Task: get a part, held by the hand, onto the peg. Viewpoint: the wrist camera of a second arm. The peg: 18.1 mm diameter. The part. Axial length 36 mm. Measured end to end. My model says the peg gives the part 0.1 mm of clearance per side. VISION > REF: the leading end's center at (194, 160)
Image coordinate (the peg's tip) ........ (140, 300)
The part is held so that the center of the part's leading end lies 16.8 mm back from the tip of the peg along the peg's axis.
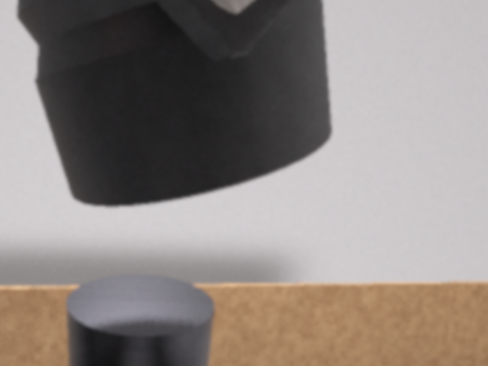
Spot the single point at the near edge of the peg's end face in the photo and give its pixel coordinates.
(135, 335)

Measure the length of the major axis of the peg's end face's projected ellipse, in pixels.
149 px

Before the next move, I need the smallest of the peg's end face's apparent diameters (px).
61 px

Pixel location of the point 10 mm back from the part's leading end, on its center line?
(175, 62)

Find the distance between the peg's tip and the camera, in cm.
6.0 cm

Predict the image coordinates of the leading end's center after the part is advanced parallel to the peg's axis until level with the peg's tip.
(184, 299)

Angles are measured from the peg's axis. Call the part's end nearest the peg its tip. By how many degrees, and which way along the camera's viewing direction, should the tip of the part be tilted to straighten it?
4° toward the camera

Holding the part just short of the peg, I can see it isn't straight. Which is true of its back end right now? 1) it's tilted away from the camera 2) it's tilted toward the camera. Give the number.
2

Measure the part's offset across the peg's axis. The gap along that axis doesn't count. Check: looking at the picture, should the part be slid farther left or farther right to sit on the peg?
Farther left

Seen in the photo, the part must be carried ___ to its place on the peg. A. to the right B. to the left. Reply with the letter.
B
